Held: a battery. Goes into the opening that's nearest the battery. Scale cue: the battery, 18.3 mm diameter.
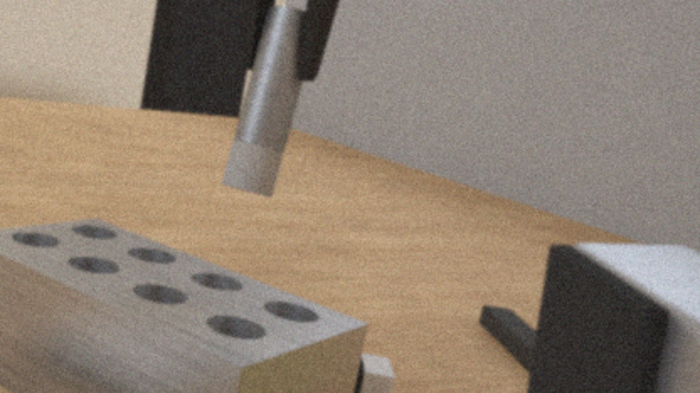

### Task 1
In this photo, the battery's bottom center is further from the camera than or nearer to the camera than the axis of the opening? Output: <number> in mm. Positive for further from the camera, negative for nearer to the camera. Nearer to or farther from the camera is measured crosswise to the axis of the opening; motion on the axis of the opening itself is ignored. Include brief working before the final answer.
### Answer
Bottom at (246, 191), opening at (217, 281)
Gap along the axis ≈ 33.8 mm
Pushed straight in, it lands at (229, 281)
Its miss has a component of 2.2 px further from the camera
Scale that way ≈ 0.81 px/mm
Offset = 2.2 / 0.81 = 2.7 mm
Answer: +2.7
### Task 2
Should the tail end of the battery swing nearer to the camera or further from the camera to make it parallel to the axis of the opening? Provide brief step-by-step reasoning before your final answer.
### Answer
If it were straight, the battery would be seen about 79° from end-on
It's seen about 91° from end-on
Its tail end leans 91 - 79 = 12° further from the camera, so its bottom points nearer to the camera
Answer: nearer
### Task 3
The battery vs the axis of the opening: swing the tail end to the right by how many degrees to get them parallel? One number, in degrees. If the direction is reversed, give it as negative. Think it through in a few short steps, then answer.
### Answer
Bottom at (246, 191)
50 mm back along its center line: (283, 54)
If it were straight, that would be at (272, 50)
The difference has a component of 12.1 px to the right
At about 2.91 px/mm, that's 12.1 / 2.91 = 4.2 mm
Its tail end leans asin(4.2 / 50) = 5° that way, so its bottom points to the left
Answer: -5
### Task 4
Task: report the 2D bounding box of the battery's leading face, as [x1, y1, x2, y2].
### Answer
[221, 184, 271, 198]
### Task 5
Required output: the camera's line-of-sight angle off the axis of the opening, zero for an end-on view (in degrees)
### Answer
73
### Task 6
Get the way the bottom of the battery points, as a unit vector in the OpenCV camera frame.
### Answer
[-0.26, 0.97, 0.01]
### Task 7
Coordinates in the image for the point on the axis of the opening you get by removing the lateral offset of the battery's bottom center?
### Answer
(233, 190)
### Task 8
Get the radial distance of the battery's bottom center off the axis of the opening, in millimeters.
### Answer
5.1
